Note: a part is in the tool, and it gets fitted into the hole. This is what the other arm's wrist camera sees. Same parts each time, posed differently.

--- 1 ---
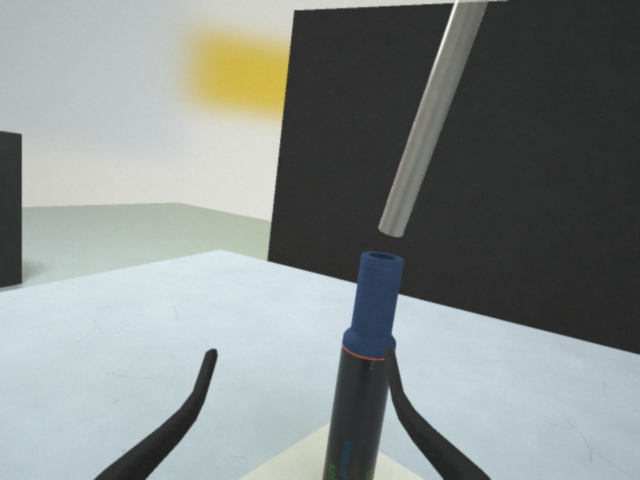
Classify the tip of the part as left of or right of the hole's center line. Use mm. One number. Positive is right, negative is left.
1
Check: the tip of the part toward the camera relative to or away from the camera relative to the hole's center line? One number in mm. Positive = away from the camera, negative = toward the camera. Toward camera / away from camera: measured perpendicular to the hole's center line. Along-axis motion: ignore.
-5
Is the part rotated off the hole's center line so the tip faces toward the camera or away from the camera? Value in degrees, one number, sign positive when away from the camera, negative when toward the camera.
12
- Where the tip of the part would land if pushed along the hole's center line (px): (386, 259)

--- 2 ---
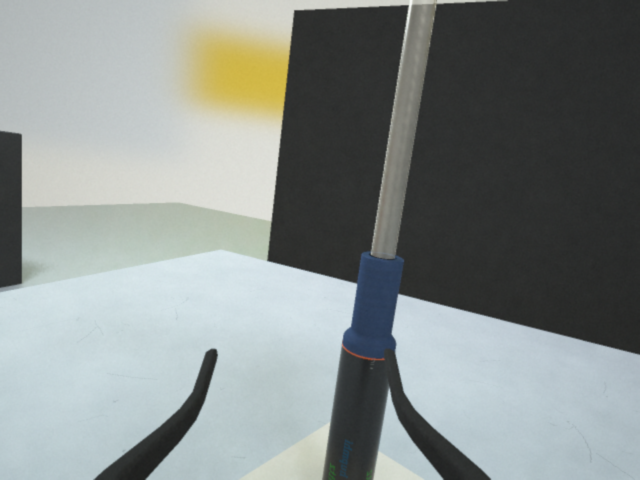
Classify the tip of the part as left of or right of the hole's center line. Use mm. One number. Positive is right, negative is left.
0
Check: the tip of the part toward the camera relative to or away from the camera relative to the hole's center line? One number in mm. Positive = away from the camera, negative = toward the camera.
0
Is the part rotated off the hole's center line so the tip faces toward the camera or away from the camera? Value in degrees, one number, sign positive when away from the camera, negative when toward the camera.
0
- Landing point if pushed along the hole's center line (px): (382, 256)

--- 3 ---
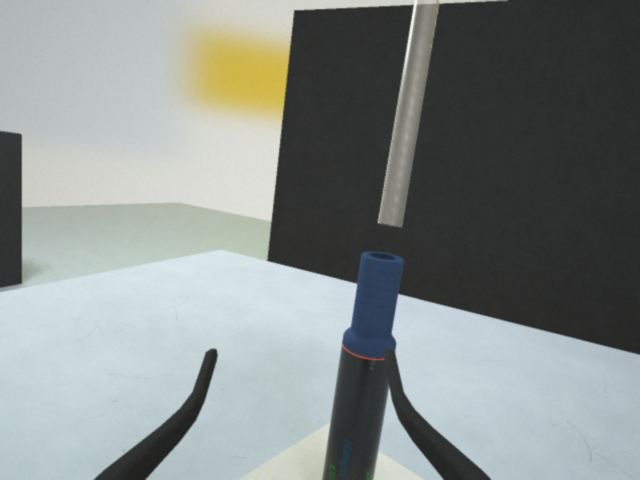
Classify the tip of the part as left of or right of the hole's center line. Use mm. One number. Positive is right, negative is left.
1
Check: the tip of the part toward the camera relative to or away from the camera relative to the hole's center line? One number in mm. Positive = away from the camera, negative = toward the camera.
2
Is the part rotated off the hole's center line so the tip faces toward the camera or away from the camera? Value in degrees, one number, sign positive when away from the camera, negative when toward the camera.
-9
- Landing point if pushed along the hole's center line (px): (384, 255)

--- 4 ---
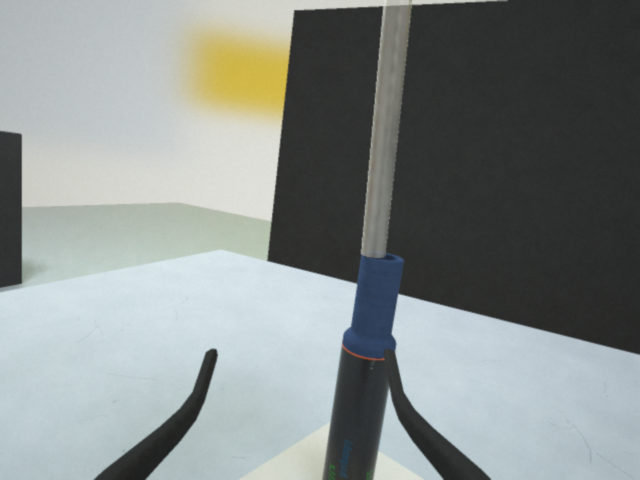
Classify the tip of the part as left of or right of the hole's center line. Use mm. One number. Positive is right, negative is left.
-4
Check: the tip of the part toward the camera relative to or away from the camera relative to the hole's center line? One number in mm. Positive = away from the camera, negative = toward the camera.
-2
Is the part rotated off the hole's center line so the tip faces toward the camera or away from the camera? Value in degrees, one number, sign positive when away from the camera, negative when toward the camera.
4
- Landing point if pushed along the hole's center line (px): (373, 255)

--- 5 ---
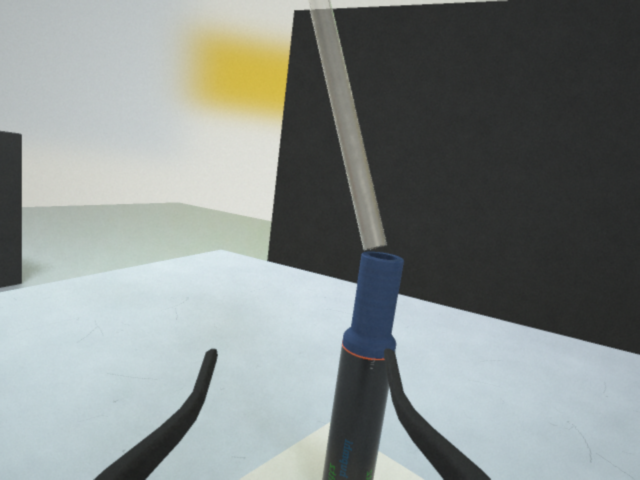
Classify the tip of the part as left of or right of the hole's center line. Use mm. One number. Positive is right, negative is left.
-3
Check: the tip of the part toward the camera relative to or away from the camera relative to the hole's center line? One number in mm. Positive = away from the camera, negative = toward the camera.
2
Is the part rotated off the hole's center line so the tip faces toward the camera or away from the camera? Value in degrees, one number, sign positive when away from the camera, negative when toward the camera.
-14
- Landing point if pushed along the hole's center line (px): (374, 254)

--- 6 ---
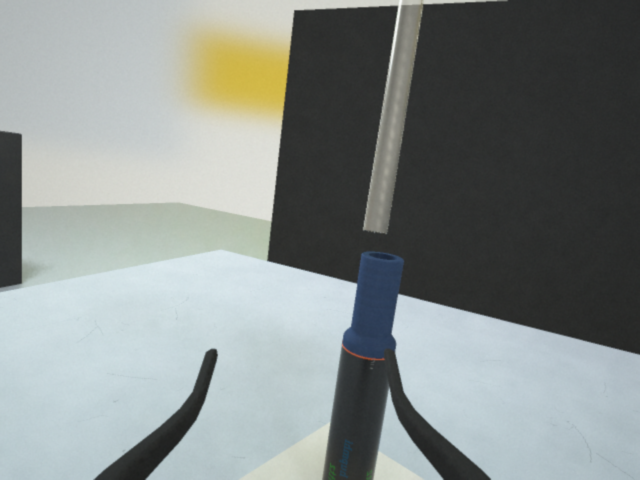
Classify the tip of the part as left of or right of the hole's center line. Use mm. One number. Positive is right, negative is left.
-4
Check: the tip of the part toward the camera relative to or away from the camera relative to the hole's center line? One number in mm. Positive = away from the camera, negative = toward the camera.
0
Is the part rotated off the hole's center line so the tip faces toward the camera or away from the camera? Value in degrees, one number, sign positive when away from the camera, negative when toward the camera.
-11
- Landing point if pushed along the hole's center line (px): (371, 254)

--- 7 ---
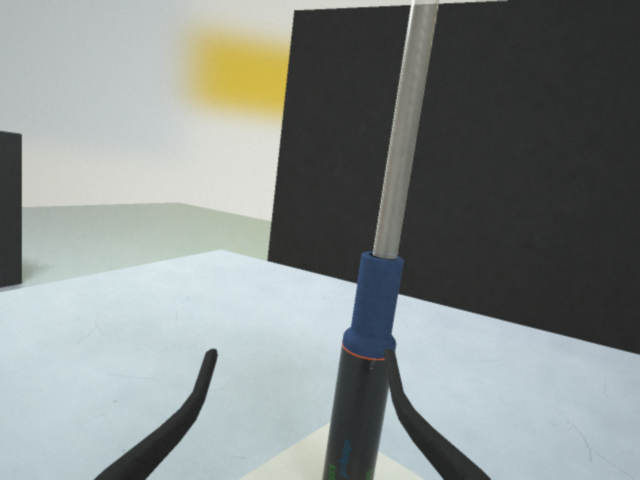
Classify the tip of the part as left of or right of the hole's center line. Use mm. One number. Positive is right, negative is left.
1
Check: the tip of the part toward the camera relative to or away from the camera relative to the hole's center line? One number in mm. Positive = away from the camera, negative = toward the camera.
0
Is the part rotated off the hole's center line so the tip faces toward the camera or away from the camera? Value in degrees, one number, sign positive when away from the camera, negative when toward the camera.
0
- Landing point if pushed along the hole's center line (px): (384, 256)
